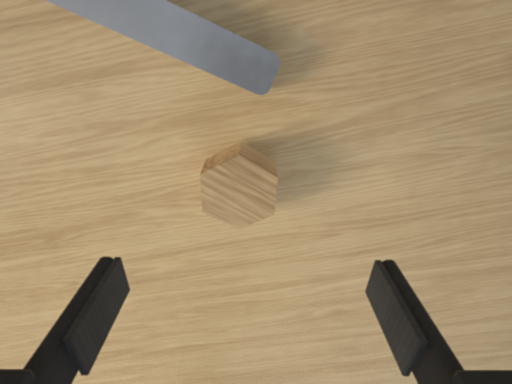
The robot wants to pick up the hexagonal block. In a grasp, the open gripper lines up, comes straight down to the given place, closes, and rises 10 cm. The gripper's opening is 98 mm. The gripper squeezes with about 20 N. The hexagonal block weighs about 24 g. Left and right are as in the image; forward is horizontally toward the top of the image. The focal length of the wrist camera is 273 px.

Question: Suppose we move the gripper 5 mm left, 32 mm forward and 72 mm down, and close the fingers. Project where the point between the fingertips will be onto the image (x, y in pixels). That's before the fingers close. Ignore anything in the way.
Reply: [241, 139]

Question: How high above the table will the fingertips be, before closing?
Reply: 12 mm

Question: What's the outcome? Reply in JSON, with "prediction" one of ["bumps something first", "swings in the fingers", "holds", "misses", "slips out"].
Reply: {"prediction": "slips out"}
